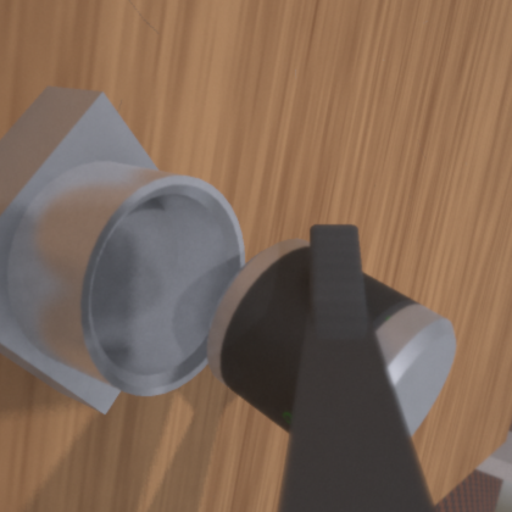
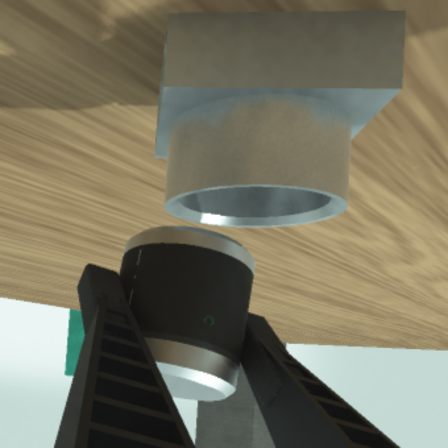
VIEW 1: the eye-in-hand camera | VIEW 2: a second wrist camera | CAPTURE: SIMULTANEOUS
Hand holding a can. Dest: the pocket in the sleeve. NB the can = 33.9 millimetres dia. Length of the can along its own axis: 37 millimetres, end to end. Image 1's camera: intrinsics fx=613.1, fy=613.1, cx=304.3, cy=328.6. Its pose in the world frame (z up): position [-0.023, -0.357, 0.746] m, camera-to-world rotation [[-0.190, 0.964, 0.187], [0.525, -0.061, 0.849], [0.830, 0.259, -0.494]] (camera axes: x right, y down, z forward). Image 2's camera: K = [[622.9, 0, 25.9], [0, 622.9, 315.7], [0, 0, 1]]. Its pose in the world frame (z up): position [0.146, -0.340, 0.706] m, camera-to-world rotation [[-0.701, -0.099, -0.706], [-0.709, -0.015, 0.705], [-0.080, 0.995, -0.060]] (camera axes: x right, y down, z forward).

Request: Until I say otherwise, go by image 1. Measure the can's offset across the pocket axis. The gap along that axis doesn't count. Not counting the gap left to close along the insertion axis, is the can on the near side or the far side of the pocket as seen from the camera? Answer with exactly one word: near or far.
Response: far
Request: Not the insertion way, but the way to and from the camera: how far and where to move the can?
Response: 15.7 mm closer to the camera
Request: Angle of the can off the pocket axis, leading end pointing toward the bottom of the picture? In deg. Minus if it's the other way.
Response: -14
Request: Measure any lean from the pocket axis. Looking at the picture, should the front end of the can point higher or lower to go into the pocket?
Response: lower
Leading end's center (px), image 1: (261, 309)
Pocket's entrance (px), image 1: (174, 289)
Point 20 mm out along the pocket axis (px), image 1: (256, 315)
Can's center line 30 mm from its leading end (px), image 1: (377, 384)
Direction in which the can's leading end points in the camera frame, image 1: [-0.75, -0.48, 0.45]
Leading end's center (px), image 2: (189, 250)
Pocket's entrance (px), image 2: (251, 208)
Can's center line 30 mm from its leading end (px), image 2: (169, 357)
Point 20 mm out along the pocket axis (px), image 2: (246, 287)
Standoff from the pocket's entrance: 10.0 mm
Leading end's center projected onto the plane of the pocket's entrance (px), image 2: (192, 213)
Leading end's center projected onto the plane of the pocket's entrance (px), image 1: (224, 297)
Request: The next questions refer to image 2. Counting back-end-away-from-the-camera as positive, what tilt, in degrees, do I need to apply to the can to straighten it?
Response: 13 degrees
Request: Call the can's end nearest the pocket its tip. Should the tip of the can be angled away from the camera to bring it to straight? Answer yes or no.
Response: no
